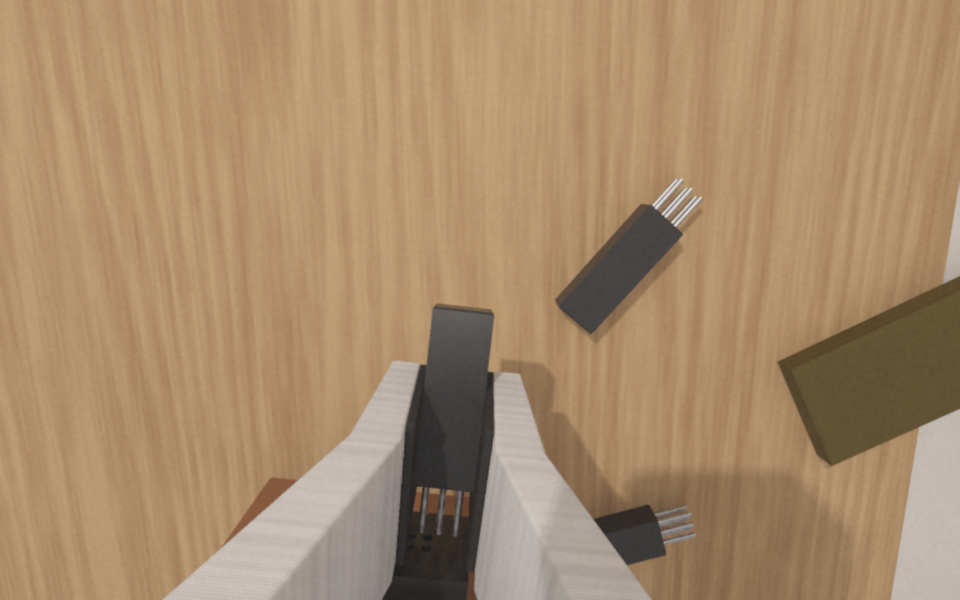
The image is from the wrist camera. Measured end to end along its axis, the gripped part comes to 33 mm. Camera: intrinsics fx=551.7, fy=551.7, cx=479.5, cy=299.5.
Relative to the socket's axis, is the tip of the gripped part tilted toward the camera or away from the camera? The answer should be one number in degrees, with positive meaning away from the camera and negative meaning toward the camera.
-8

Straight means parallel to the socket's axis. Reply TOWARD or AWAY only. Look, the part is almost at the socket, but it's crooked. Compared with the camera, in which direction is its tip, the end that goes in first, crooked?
TOWARD

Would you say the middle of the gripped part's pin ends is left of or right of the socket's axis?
Right

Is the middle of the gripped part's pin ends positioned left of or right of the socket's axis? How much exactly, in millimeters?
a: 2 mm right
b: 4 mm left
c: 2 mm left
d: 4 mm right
d

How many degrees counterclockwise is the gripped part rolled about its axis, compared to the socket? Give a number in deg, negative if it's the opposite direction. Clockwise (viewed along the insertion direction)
0

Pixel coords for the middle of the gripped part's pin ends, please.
[438, 528]

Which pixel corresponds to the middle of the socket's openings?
[410, 541]

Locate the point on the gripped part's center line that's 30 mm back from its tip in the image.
[461, 328]

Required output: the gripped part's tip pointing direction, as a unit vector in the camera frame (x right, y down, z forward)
[-0.12, 0.99, 0.07]

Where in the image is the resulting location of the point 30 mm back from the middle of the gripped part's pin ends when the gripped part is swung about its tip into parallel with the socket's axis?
[460, 334]
